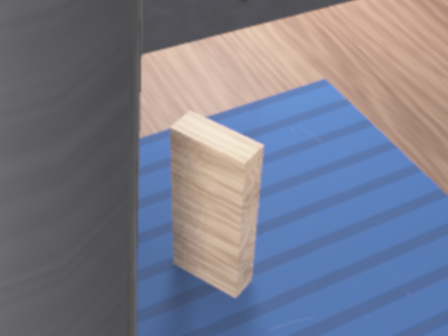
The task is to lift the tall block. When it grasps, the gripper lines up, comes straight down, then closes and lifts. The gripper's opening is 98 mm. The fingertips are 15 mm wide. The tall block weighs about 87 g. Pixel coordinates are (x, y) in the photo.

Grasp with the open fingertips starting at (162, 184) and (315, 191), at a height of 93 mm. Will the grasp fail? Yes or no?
Yes
